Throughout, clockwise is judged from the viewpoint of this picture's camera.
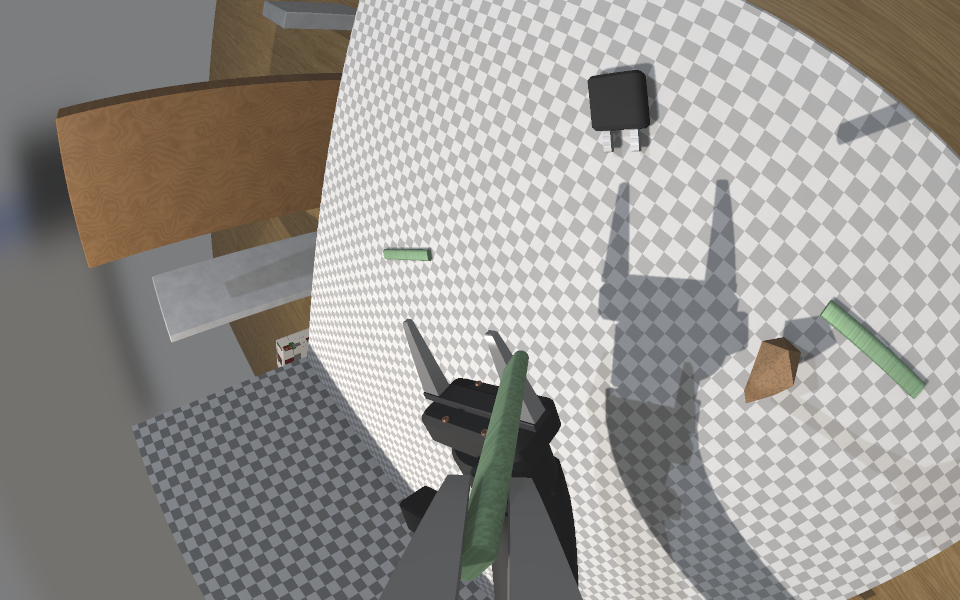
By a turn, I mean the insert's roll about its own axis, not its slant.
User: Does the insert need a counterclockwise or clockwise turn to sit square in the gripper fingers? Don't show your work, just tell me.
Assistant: counterclockwise
